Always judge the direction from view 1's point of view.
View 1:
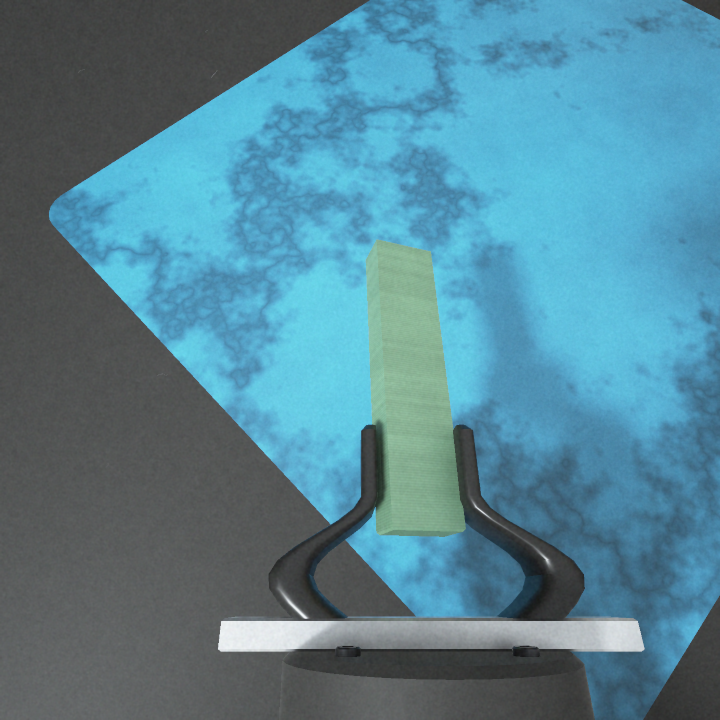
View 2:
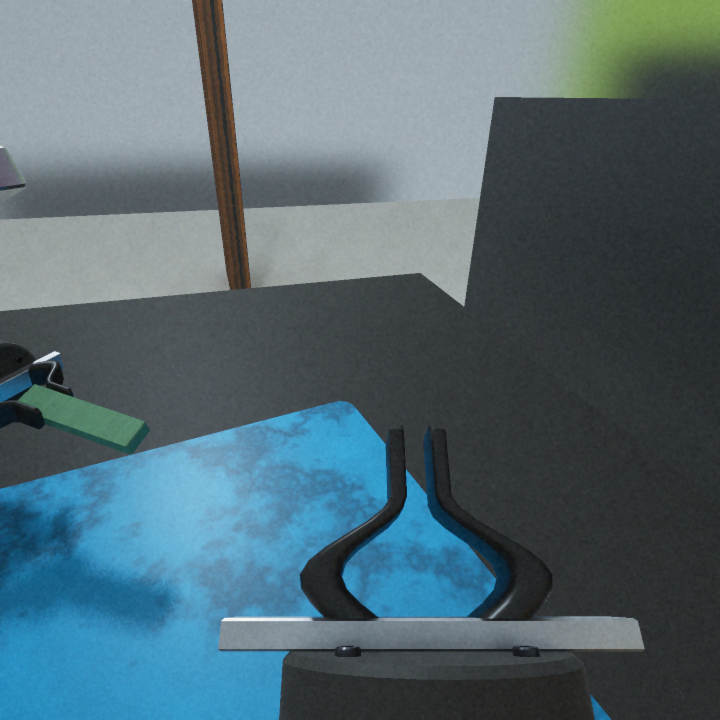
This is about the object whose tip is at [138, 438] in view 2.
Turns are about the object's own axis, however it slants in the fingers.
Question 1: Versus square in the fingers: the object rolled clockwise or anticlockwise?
clockwise

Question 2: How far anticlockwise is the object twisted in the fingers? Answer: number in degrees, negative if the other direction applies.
-19
